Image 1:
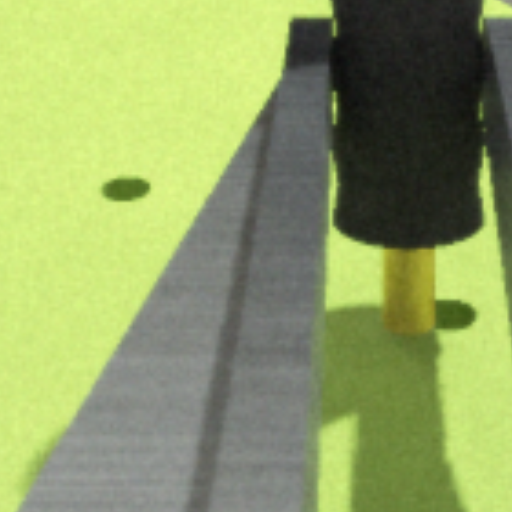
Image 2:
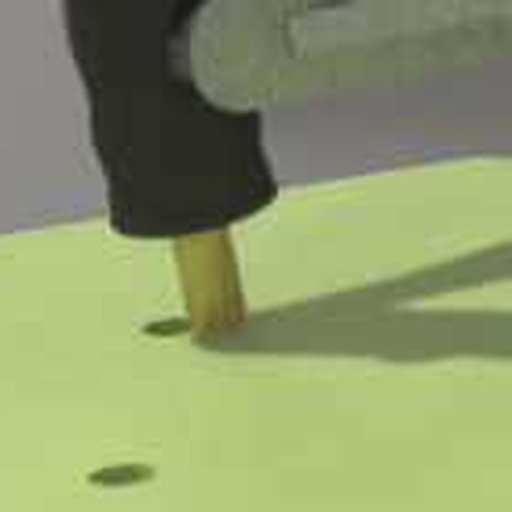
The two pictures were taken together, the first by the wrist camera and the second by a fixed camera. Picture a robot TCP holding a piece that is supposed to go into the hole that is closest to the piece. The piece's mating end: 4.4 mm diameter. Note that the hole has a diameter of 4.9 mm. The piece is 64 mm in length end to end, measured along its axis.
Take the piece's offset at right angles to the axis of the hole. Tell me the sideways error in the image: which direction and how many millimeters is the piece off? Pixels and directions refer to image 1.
Left, 3.4 mm
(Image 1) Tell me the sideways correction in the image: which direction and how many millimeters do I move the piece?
Right, 3.4 mm
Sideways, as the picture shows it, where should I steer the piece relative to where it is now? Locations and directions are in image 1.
Further right
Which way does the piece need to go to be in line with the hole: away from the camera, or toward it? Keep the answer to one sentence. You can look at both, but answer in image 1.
It needs to go away from the camera.
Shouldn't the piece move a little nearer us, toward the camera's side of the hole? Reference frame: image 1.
No
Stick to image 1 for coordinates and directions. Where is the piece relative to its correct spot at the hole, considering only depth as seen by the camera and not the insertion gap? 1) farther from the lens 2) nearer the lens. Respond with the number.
2
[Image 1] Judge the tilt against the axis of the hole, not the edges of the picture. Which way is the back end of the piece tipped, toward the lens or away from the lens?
Away from the lens
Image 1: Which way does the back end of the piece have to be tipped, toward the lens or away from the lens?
Toward the lens
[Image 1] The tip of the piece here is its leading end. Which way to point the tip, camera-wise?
Away from the camera.
